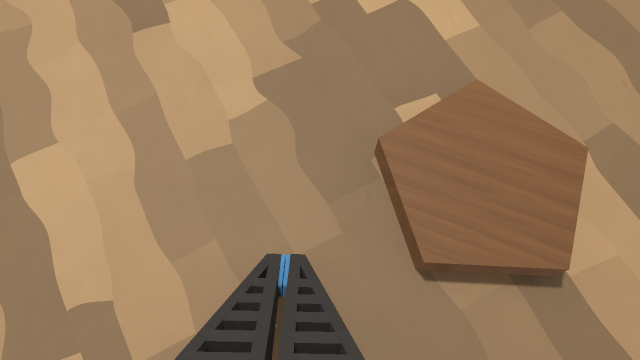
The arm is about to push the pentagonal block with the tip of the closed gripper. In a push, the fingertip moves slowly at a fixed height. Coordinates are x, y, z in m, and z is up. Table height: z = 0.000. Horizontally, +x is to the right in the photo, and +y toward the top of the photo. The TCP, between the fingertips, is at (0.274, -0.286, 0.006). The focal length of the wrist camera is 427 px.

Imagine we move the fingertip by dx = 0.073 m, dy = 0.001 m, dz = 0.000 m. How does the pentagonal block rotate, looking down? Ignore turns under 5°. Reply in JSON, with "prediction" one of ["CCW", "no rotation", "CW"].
{"prediction": "CCW"}
